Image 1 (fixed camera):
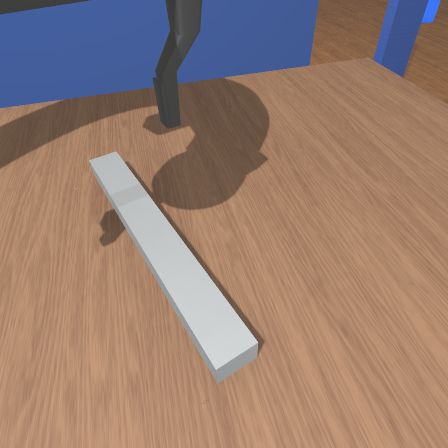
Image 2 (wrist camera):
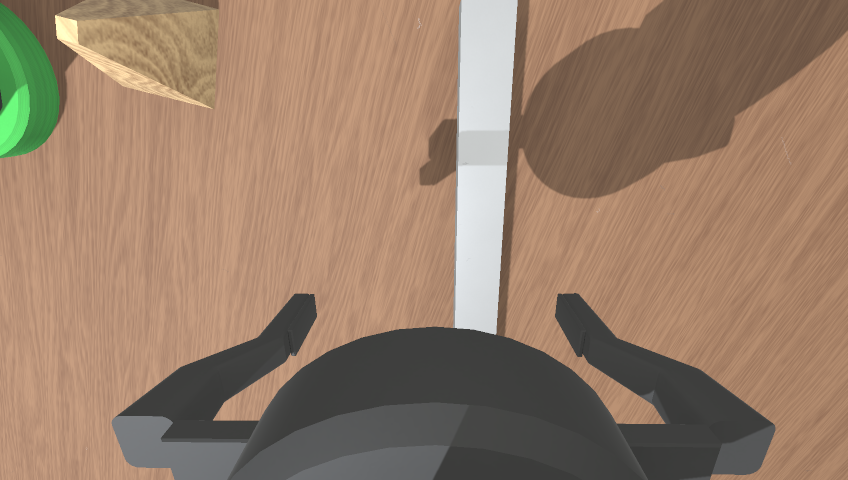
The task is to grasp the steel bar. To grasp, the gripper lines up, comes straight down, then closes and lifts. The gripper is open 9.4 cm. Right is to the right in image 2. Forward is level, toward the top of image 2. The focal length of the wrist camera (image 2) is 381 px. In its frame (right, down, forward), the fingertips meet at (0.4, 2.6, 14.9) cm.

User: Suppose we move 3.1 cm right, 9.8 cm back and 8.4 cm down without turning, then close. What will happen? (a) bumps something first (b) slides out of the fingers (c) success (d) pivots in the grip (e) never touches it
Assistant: d
